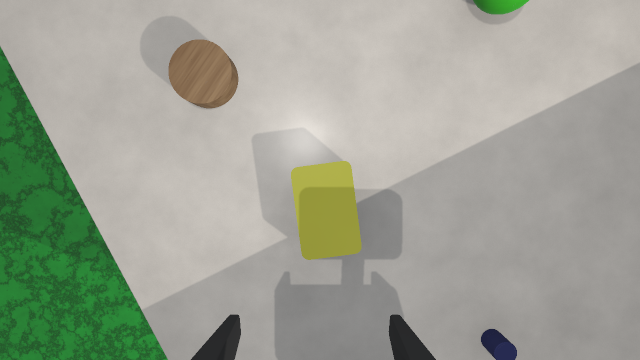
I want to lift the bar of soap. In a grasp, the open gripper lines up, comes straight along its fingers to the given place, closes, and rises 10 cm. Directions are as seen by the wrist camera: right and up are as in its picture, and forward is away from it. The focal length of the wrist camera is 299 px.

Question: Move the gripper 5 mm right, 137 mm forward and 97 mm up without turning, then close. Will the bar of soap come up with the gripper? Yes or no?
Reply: No

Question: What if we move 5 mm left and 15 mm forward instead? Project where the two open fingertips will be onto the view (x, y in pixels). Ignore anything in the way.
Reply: (238, 309) and (371, 309)

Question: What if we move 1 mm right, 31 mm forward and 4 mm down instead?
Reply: (256, 304) and (377, 304)

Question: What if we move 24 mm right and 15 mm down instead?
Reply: (294, 358) and (443, 358)

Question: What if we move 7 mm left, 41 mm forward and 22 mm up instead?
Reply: (247, 251) and (361, 251)

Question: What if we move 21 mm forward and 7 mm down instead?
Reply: (251, 317) and (379, 317)

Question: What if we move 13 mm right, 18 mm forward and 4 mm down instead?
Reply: (275, 315) and (407, 315)

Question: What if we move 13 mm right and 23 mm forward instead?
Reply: (276, 302) and (403, 302)

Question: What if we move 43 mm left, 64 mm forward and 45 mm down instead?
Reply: (200, 346) and (301, 346)
